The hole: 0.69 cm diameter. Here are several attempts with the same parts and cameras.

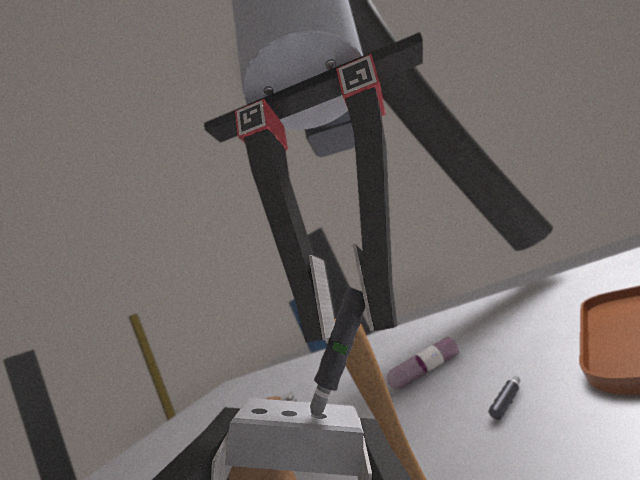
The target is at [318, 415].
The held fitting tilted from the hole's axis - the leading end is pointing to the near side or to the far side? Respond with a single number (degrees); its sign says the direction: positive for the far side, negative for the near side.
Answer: 4.3
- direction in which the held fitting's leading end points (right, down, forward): [-0.36, 0.93, -0.13]

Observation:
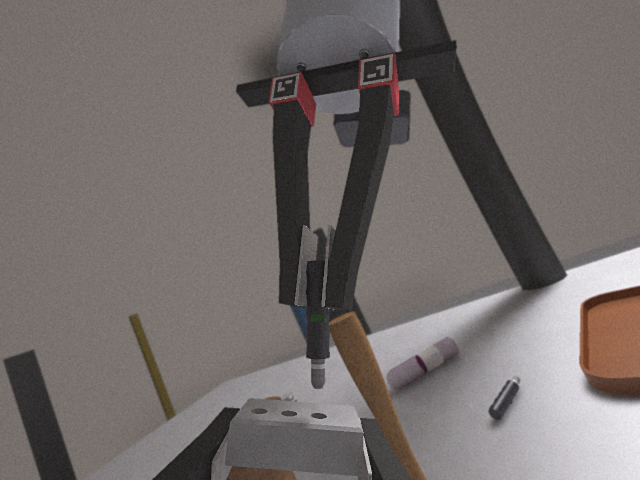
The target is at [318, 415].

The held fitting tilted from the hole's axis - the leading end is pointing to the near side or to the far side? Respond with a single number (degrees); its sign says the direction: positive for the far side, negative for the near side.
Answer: 1.3
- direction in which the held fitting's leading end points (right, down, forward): [0.00, 0.98, -0.20]

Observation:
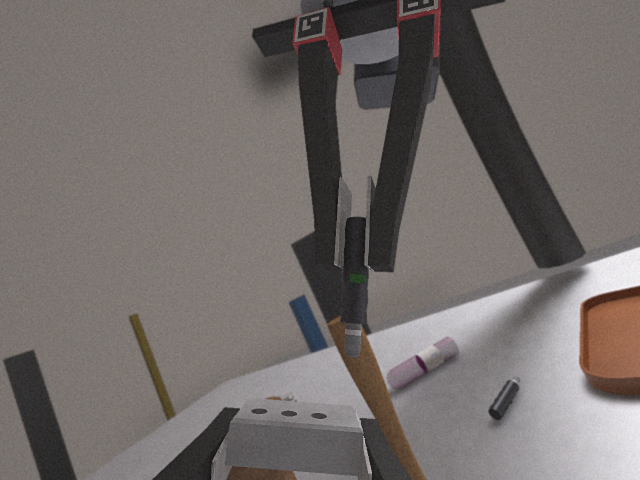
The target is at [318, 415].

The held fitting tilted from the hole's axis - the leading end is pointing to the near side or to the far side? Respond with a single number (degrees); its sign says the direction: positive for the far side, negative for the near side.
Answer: 0.0
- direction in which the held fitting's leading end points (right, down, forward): [-0.07, 0.97, -0.22]

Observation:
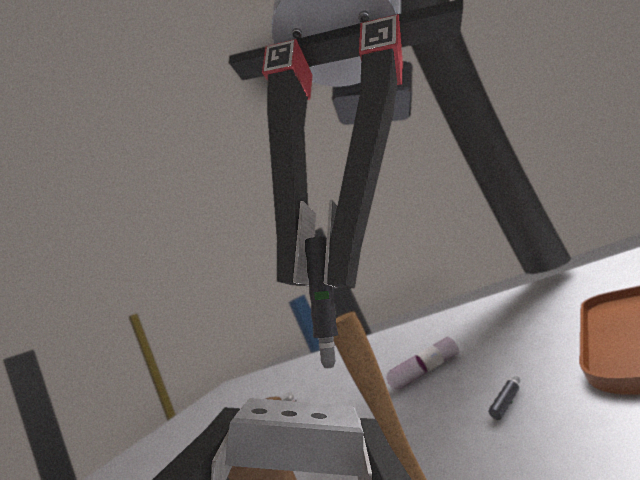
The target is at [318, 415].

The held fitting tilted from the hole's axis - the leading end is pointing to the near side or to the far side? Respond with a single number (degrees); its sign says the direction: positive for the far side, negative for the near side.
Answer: 1.2
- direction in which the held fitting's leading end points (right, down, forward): [0.10, 0.97, -0.20]
